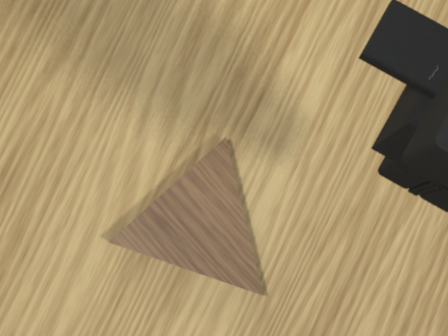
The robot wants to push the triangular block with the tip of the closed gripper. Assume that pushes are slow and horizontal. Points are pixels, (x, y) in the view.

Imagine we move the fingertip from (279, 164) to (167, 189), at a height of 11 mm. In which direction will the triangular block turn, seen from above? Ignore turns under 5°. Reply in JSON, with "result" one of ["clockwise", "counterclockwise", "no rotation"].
{"result": "counterclockwise"}
